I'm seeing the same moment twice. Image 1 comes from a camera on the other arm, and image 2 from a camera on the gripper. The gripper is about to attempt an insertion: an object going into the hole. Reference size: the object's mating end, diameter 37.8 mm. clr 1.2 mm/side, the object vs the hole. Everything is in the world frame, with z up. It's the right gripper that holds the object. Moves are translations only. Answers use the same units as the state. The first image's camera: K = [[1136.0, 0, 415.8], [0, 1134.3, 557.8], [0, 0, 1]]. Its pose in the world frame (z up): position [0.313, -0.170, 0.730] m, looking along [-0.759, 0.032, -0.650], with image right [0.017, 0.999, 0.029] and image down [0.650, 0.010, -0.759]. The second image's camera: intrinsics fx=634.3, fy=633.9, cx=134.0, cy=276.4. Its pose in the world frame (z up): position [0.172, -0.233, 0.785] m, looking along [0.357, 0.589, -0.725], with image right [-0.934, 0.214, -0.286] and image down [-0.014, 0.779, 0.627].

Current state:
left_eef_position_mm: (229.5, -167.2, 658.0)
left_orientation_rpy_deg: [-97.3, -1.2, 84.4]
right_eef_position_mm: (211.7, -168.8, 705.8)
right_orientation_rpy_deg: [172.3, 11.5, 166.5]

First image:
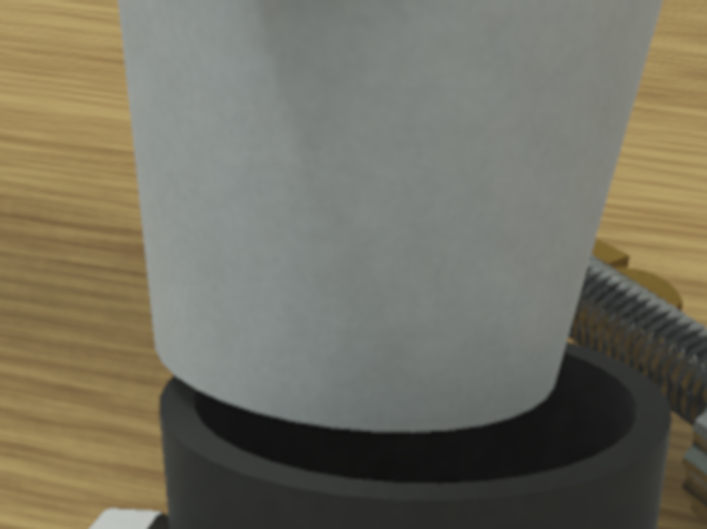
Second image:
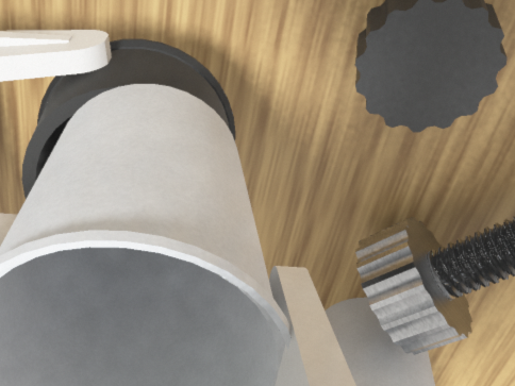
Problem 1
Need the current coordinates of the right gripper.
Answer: (211.7, -168.8, 705.8)
